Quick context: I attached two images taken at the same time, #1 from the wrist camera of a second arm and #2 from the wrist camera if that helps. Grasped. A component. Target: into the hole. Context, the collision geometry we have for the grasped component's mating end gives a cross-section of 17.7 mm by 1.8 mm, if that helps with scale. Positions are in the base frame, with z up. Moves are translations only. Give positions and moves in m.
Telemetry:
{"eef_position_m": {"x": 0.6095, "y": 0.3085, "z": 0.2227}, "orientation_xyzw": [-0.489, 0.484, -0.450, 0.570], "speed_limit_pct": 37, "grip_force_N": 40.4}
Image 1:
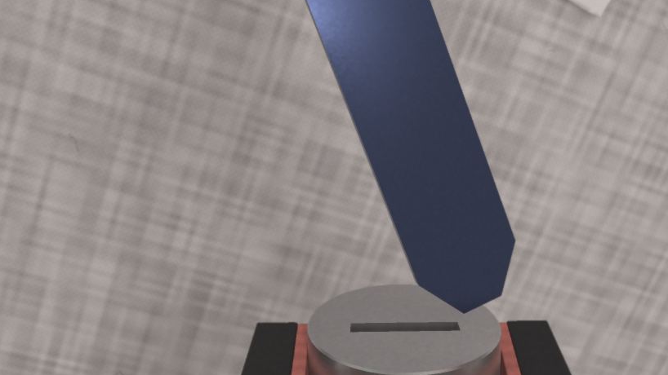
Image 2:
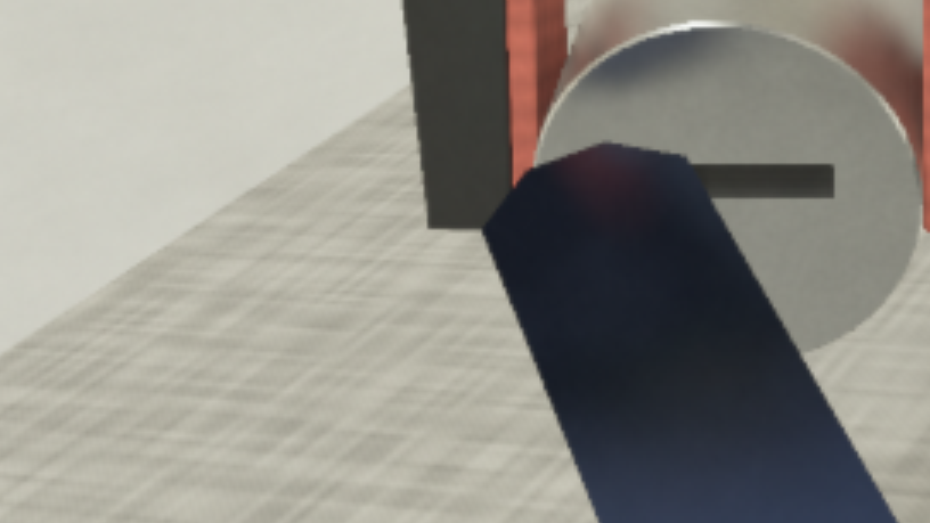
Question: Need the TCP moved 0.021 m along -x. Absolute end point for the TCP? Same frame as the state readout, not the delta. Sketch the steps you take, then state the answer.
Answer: Now at {"x": 0.6095, "y": 0.3085, "z": 0.2227}
Move by {"x": -0.0210, "y": 0.0000, "z": 0.0000}
x: 0.6095 - 0.0210 = 0.5885
y: 0.3085 + 0.0000 = 0.3085
z: 0.2227 + 0.0000 = 0.2227
=> {"x": 0.5885, "y": 0.3085, "z": 0.2227}
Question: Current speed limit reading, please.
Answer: 37%
